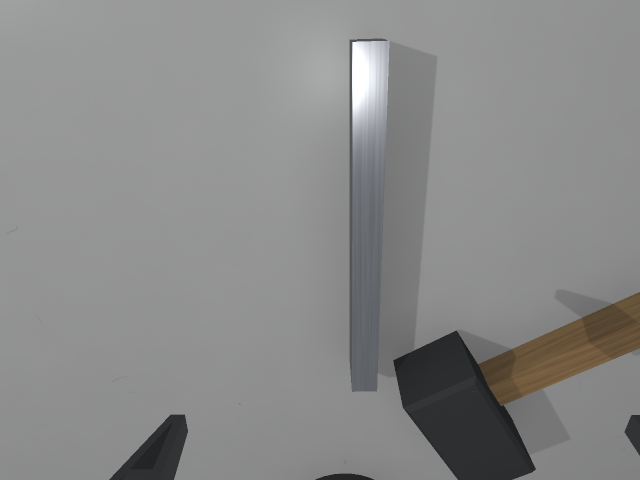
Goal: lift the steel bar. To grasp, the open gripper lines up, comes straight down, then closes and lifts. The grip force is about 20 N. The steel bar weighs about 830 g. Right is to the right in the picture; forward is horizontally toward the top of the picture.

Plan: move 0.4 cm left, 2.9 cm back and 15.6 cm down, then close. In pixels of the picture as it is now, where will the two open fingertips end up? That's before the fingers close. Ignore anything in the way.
(259, 243) and (443, 243)

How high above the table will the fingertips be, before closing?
1.9 cm

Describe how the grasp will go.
It's held firmly, and lifts cleanly.

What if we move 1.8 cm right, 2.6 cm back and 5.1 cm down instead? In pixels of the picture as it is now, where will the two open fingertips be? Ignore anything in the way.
(280, 363) and (569, 363)

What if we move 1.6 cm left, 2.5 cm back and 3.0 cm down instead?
(173, 403) and (500, 403)
